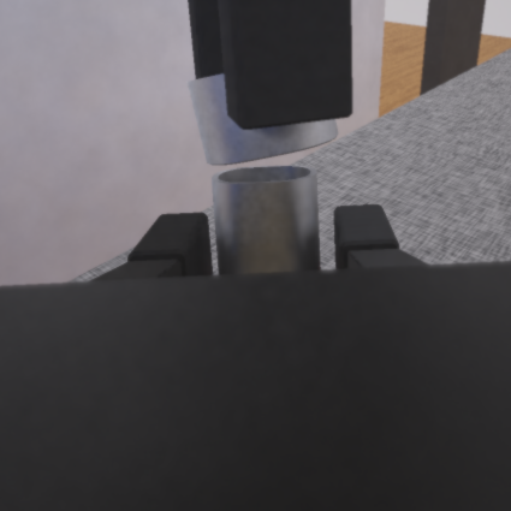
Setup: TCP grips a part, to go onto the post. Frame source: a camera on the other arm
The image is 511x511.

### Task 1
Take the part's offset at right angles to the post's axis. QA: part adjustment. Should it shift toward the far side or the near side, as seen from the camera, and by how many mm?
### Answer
Near side, 2.5 mm

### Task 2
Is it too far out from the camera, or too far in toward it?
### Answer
Too far out from the camera, 2.5 mm.

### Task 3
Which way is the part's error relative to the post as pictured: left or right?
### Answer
Right

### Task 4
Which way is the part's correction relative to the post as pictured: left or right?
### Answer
Left

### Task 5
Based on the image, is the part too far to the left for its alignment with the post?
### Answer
No

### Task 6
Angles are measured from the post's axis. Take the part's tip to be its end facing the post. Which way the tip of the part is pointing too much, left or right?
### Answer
It points too much to the right.
